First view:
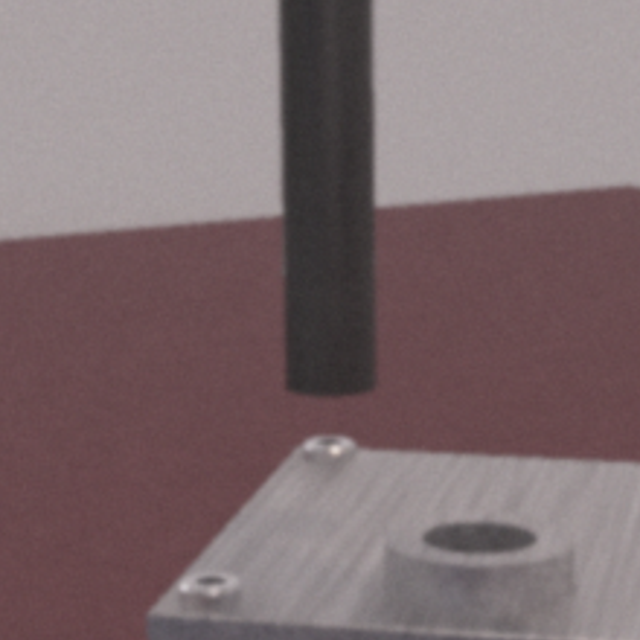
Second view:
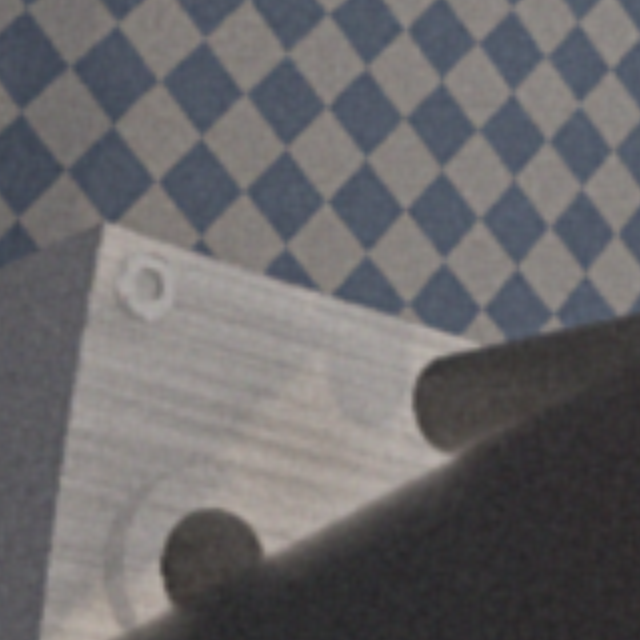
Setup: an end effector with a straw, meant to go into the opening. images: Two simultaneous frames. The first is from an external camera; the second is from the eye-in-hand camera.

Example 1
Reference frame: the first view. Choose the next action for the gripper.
Move the straw 0.0167 m right and 0.0233 m closer to the camera. Then push it straight in.
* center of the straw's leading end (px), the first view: [331, 386]
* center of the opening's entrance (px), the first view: [479, 537]
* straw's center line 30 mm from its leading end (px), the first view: [327, 127]
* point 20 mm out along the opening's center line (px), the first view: [482, 356]
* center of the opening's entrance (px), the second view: [214, 569]
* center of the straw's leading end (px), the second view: [453, 405]
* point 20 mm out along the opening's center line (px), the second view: [309, 565]
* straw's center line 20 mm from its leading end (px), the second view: [570, 383]
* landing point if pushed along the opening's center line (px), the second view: [396, 415]
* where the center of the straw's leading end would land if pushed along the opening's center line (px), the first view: [331, 480]
